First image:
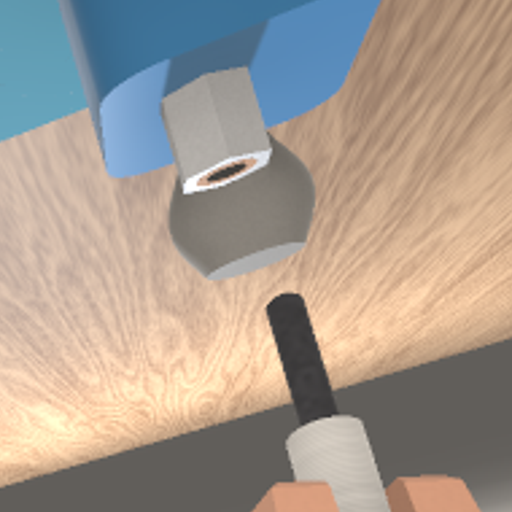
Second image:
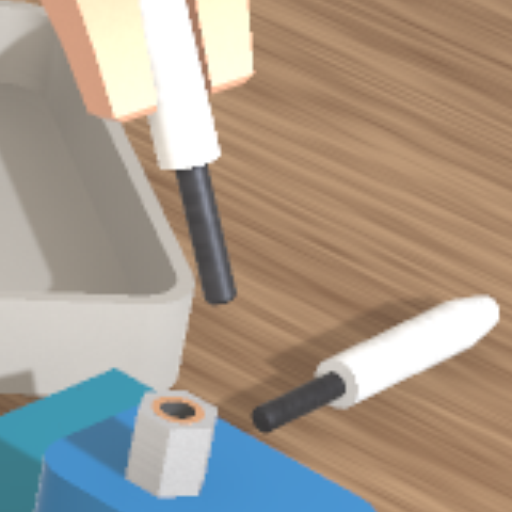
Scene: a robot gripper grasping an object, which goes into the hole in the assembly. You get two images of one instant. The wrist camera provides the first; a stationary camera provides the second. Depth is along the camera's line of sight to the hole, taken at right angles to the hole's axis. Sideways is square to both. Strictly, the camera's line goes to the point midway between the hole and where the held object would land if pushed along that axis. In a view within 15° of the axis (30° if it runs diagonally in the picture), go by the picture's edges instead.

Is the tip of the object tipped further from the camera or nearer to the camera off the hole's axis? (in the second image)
nearer

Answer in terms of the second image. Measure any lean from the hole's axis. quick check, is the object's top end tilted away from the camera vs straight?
yes

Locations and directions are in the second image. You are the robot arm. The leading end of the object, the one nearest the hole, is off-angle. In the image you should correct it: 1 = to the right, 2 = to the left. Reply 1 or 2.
2

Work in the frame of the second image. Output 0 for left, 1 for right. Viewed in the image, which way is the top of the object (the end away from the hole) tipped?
0

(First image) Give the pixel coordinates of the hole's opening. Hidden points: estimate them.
(226, 172)

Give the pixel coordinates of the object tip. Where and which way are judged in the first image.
(283, 300)

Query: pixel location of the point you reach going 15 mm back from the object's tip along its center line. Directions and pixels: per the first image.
(317, 411)

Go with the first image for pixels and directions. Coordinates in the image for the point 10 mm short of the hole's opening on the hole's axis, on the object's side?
(251, 256)

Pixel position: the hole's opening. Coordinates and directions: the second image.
(178, 409)

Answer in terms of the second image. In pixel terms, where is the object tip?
(221, 301)

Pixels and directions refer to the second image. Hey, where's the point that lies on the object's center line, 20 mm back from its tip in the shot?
(186, 145)

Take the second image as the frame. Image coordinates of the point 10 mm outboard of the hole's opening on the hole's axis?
(191, 339)

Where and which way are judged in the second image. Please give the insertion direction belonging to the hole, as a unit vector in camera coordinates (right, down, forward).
[-0.09, 0.88, 0.46]

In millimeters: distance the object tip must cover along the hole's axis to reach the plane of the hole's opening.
16 mm

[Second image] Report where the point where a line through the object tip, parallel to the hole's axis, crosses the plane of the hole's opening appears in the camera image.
(200, 411)

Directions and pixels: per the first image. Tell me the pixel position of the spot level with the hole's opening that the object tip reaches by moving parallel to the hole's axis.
(244, 170)

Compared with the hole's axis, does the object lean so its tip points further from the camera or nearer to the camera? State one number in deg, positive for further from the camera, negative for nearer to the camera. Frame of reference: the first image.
+26

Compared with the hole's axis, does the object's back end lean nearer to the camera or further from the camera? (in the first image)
nearer
